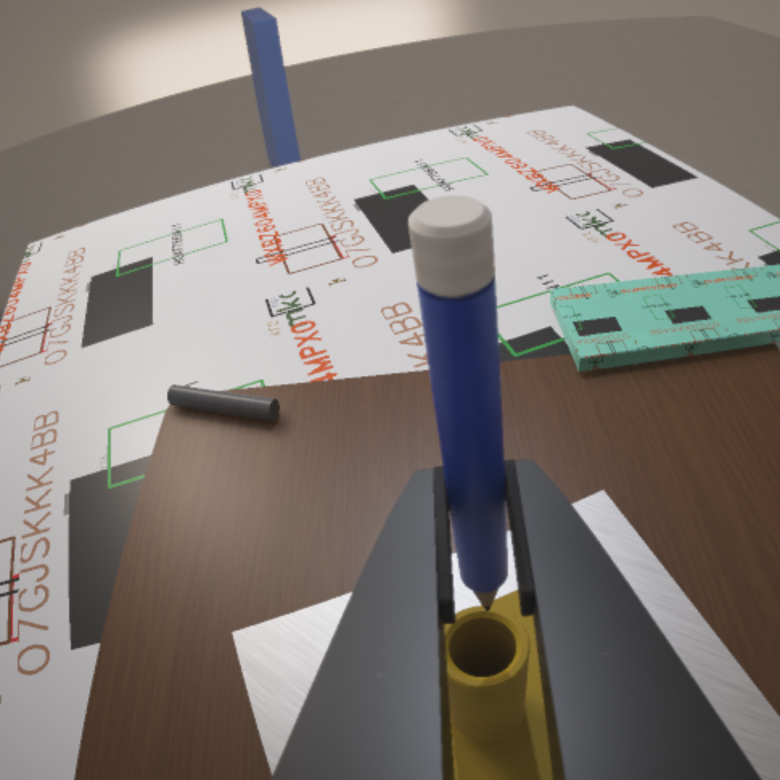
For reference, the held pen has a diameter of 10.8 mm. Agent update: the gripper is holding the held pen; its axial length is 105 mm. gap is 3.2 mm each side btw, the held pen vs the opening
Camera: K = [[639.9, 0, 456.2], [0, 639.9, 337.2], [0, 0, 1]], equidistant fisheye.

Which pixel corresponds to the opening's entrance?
(482, 644)
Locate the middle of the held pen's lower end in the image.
(487, 609)
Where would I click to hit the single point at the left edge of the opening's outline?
(448, 646)
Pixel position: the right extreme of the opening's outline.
(516, 642)
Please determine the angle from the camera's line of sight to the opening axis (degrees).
24.4 degrees
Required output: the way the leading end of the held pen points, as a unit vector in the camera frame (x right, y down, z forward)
[0.08, 0.78, 0.62]
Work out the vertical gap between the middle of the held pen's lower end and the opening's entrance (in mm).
10.2 mm
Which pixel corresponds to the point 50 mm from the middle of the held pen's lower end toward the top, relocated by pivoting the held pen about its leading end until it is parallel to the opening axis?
(481, 482)
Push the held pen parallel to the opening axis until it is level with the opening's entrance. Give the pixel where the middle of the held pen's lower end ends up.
(488, 627)
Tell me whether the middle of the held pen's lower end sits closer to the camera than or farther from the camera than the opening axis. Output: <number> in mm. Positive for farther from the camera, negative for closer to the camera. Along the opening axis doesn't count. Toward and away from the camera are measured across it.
5.0
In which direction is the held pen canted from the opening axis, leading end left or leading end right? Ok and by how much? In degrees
right, 1.1 degrees
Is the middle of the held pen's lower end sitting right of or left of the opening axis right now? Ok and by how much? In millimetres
right, 1.8 mm
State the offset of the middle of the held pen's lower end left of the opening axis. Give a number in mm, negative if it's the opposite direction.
-1.8
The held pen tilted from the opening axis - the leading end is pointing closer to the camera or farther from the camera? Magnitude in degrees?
farther, 0.3 degrees
